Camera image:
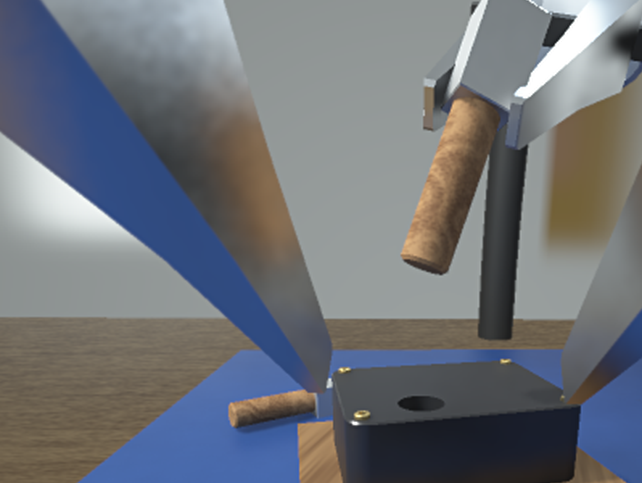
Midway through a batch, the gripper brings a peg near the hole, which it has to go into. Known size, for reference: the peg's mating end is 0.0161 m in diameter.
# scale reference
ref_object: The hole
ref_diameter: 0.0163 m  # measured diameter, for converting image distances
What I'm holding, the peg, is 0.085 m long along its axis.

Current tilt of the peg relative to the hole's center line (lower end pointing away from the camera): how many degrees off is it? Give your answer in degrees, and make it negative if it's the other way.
-13

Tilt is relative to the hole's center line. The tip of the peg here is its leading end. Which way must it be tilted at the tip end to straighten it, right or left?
right
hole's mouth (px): (421, 403)
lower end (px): (423, 267)
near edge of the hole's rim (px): (421, 411)
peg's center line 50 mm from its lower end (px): (474, 119)
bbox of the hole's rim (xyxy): [397, 395, 444, 411]
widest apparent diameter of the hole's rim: 47 px
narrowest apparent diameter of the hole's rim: 16 px
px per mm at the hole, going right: 2.9
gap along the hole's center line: 46 mm
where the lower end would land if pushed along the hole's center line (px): (421, 403)
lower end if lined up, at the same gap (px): (423, 267)
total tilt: 22°
